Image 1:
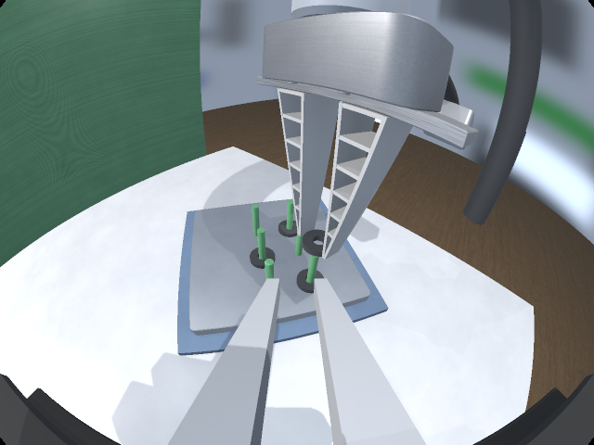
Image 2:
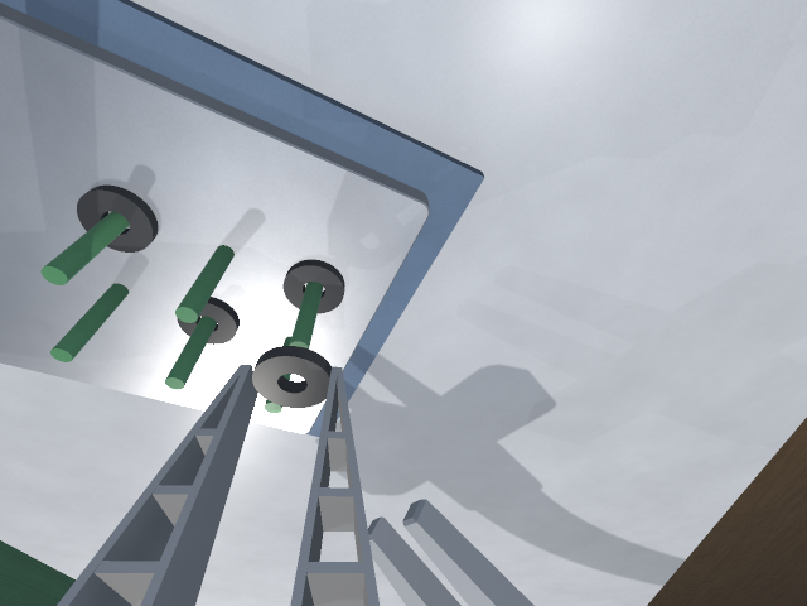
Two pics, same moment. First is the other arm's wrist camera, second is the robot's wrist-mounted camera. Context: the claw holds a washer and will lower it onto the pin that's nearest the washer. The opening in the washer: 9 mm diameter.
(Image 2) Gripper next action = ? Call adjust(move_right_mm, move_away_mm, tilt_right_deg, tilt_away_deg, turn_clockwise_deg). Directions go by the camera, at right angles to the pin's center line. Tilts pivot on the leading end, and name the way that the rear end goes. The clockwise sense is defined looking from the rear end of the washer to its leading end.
adjust(-0.8, 0.5, 0, 0, 0)
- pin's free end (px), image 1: (315, 254)
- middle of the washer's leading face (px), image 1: (318, 244)
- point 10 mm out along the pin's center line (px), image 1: (316, 244)
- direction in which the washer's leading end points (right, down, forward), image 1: [-0.07, 0.78, 0.63]
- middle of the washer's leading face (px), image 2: (295, 372)
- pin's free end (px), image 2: (298, 348)
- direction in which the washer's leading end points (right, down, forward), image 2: [-0.01, -0.62, 0.78]
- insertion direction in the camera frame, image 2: [-0.02, -0.63, 0.78]
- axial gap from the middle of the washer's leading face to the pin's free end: 10.7 mm
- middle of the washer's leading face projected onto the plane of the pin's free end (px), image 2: (301, 347)
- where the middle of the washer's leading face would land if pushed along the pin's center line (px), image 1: (316, 254)
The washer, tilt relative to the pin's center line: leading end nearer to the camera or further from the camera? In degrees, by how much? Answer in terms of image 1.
0.4° nearer
